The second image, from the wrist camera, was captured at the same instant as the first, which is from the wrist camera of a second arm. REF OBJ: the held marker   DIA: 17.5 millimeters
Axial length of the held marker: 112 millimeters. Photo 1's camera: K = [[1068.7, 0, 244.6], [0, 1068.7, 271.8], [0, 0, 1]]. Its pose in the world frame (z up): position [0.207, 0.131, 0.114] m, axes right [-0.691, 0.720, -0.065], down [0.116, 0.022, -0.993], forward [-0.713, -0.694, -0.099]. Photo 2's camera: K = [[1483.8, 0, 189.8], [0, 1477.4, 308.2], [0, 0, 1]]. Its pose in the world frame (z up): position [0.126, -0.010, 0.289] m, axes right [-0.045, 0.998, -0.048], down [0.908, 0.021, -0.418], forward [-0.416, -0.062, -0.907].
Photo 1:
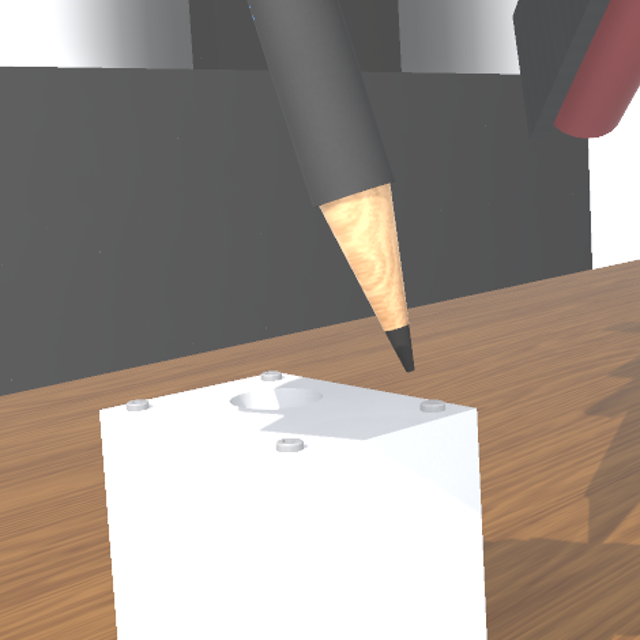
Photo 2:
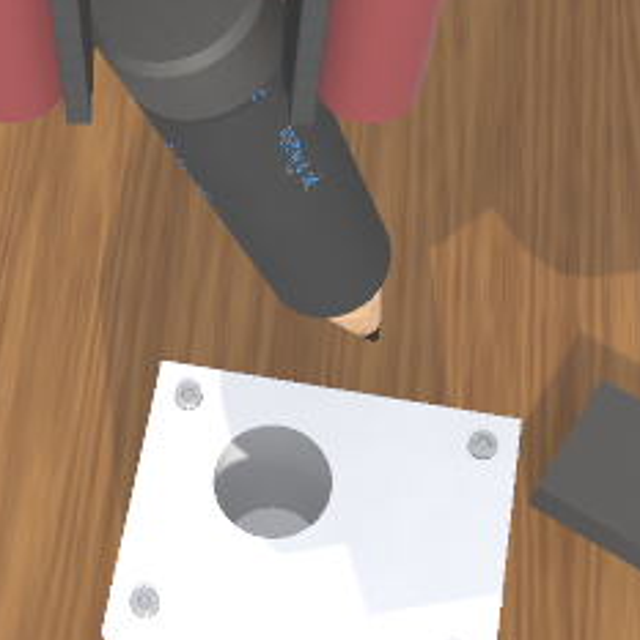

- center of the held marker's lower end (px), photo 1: (410,371)
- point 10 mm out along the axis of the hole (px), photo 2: (272,460)
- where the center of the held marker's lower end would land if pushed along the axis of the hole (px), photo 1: (411,382)
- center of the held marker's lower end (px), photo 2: (373,336)
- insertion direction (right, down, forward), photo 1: [0.06, 0.99, 0.10]
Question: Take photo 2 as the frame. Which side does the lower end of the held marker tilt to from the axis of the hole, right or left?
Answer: right
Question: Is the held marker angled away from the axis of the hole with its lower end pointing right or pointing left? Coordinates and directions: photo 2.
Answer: right
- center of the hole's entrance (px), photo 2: (272,481)
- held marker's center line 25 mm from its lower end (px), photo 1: (373,254)
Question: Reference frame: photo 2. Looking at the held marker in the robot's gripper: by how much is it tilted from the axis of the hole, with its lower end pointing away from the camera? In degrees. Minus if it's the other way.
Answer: +7.8
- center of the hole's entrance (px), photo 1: (276,398)
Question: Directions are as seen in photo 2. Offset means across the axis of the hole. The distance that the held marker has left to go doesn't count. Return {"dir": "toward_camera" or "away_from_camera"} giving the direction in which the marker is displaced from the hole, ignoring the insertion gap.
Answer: {"dir": "away_from_camera"}
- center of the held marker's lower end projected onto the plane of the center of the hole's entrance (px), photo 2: (372,342)
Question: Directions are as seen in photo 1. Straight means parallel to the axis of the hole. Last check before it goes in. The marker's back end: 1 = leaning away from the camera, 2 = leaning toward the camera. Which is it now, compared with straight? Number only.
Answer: 1
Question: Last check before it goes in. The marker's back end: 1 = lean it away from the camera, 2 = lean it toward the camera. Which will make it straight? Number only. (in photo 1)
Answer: 2
